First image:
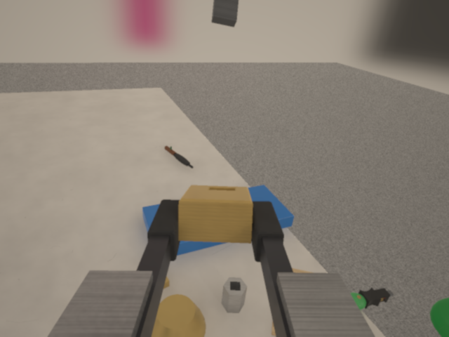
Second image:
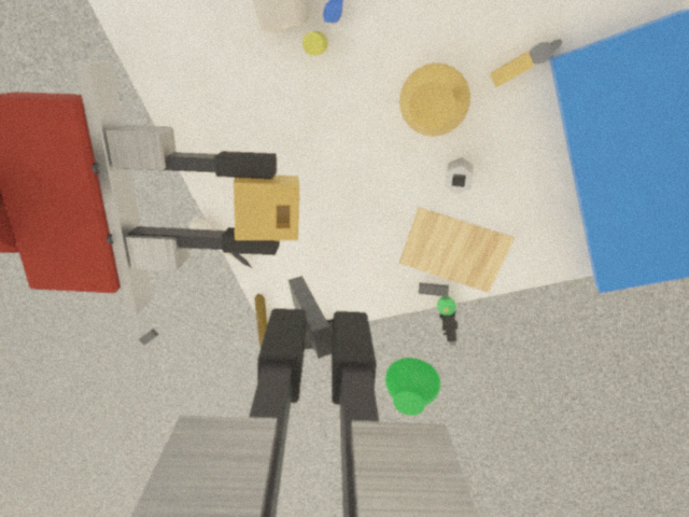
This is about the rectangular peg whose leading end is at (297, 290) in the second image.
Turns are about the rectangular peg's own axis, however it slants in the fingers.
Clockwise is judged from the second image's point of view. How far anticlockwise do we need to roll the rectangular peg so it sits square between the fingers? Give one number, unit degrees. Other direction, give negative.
-11
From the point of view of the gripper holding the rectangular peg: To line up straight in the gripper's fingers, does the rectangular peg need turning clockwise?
yes
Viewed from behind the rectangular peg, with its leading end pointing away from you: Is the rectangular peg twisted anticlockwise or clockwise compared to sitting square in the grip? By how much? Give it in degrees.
anticlockwise, 11°
